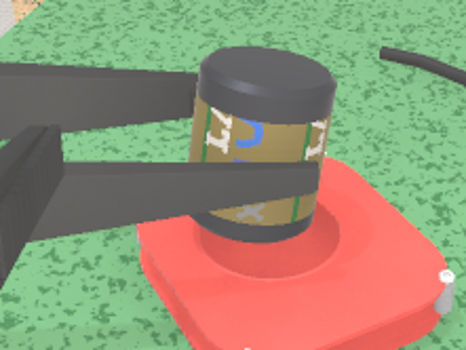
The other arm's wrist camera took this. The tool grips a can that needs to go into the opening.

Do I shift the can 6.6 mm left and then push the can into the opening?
No. That move goes the wrong way. Tilt the can's rear end 8° left and 11° towards the camera, pivoting on its leading end. Move the can 6.6 mm right. Then slide it straight in.
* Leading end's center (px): (247, 214)
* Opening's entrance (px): (270, 229)
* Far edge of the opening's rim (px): (269, 187)
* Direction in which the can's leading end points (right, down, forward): [-0.15, 0.91, 0.38]
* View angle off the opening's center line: 51°
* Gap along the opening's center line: 5.4 mm
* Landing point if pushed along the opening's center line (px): (247, 228)
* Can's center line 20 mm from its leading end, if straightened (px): (246, 157)
